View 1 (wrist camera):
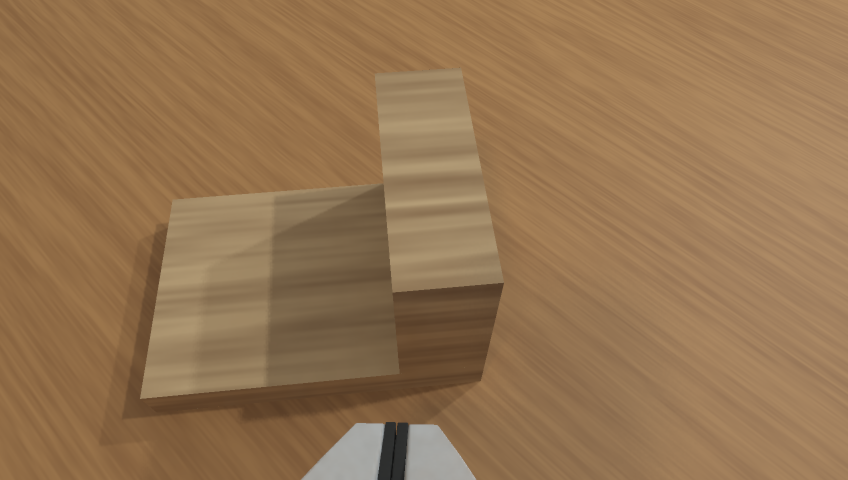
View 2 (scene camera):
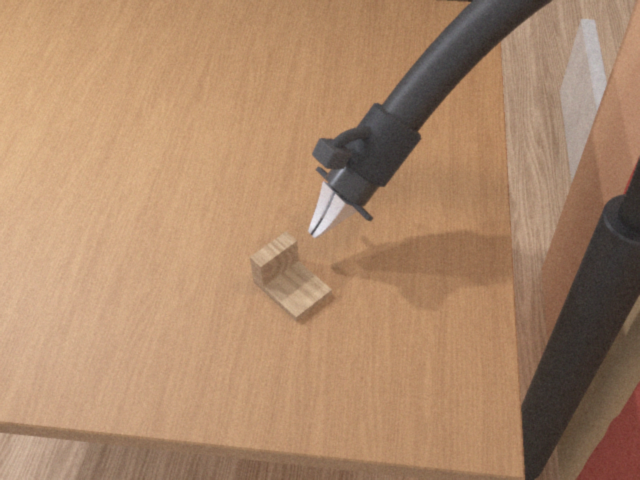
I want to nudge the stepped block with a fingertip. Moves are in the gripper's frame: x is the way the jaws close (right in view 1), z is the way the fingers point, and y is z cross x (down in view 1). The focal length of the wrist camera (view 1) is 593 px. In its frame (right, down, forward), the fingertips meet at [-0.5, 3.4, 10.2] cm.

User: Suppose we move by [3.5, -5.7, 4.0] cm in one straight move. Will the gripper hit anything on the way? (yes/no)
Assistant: yes
